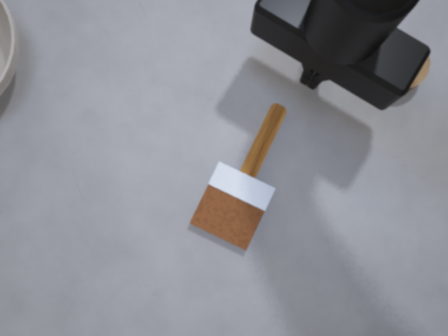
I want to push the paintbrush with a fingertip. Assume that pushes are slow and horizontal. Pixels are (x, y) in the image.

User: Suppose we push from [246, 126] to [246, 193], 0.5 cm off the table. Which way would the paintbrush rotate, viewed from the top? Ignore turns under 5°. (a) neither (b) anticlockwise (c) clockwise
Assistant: c
